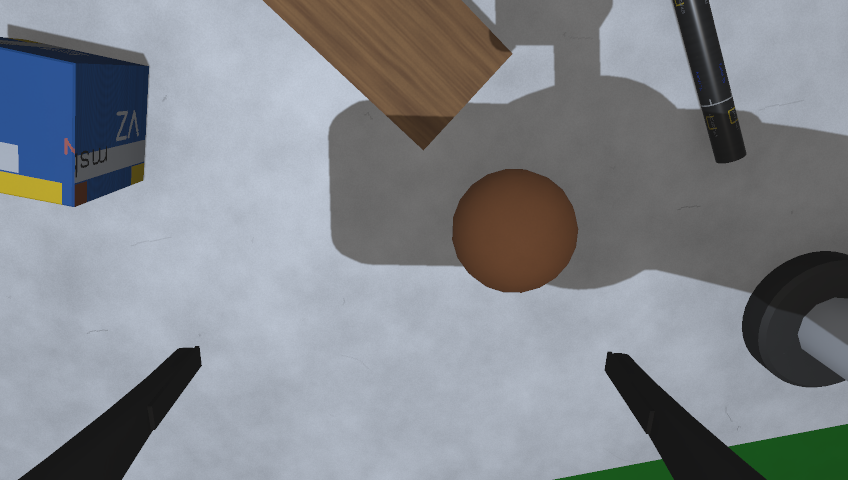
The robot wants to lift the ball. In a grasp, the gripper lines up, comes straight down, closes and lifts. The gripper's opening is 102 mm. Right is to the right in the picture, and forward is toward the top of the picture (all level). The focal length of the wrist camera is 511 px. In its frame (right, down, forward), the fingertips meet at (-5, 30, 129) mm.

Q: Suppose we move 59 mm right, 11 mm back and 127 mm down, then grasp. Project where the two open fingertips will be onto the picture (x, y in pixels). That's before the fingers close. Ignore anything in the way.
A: (425, 240) and (628, 244)

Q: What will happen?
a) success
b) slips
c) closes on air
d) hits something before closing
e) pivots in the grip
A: b
